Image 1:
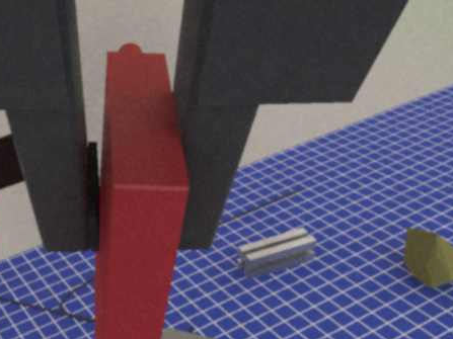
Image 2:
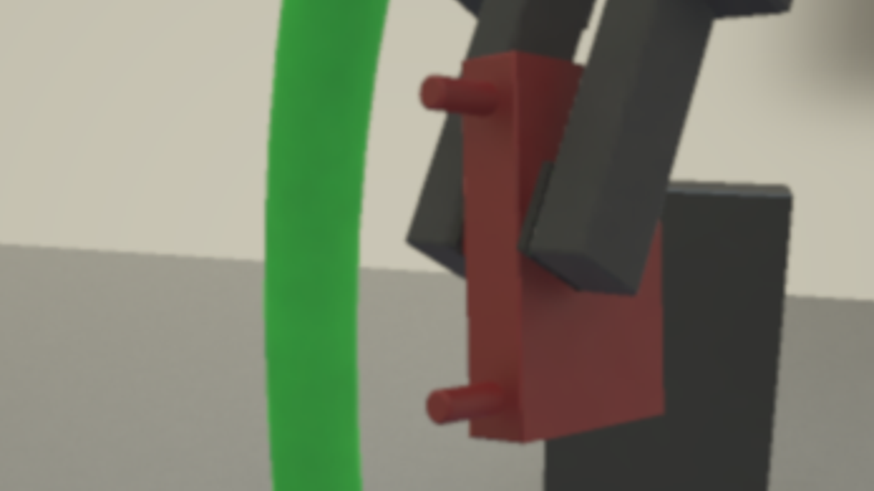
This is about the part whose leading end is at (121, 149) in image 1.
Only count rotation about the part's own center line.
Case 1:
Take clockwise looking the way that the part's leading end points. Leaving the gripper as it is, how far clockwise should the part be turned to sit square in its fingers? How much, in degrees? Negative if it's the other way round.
-4.4
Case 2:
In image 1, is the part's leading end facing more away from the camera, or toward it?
away
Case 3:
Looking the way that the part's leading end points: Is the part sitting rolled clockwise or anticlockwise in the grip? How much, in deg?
4.4° clockwise
